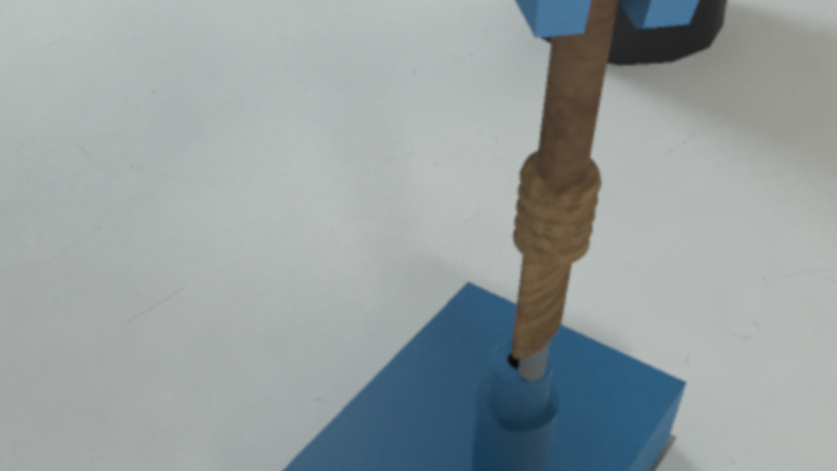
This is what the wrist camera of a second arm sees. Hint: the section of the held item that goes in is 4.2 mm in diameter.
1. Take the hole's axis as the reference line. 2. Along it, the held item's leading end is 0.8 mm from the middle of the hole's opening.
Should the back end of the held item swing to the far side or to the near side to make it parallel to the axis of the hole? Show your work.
If it were straight, the held item would be seen about 44° from end-on
It's seen about 42° from end-on
Its back end leans 44 - 42 = 2° to the near side, so its leading end points to the far side
Answer: Far side
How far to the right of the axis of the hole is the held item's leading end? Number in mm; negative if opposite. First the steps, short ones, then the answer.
Leading end at (531, 371), hole at (521, 359)
Gap along the axis ≈ 0.8 mm
Pushed straight in, it lands at (531, 374)
Its miss has a component of 11.1 px right
Scale that way ≈ 6.15 px/mm
Offset = 11.1 / 6.15 = 1.8 mm
Answer: 1.8
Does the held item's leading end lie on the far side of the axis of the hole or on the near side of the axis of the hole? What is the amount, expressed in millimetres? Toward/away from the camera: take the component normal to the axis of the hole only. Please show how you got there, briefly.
Leading end at (531, 371), hole at (521, 359)
Gap along the axis ≈ 0.8 mm
Pushed straight in, it lands at (531, 374)
Its miss has a component of 13.9 px to the near side
Scale that way ≈ 4.46 px/mm
Offset = 13.9 / 4.46 = 3.1 mm
Answer: Near side, 3.1 mm
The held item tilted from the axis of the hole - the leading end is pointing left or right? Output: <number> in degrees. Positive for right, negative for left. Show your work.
Leading end at (531, 371)
50 mm back along its center line: (573, 91)
If it were straight, that would be at (567, 82)
The difference has a component of 7.2 px right
At about 8.45 px/mm, that's 7.2 / 8.45 = 0.9 mm
Its back end leans asin(0.9 / 50) = 1° that way, so its leading end points left
Answer: -1
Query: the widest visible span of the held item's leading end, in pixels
26 px
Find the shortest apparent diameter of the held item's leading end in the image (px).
19 px
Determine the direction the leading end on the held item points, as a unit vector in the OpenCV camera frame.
[-0.08, 0.60, 0.80]
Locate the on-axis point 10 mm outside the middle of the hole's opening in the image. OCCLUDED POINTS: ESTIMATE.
(526, 314)
